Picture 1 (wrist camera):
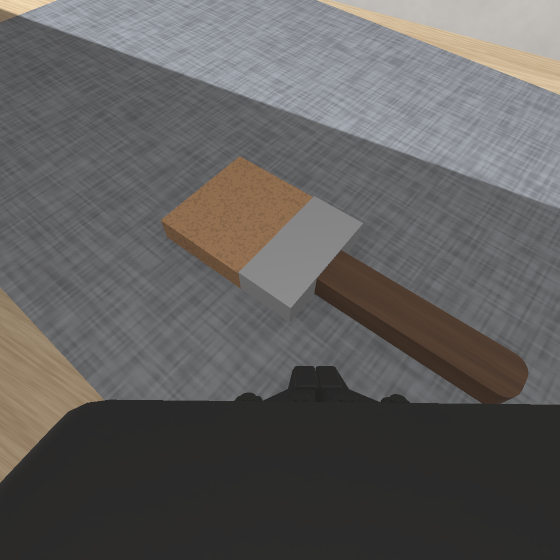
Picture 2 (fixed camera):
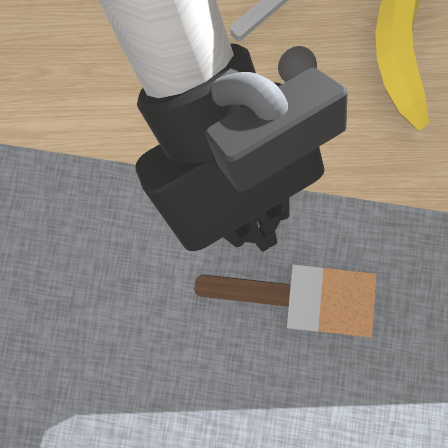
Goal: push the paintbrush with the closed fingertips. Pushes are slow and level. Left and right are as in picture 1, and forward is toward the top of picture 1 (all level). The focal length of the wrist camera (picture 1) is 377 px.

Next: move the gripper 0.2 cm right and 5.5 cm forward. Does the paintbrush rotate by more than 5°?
No
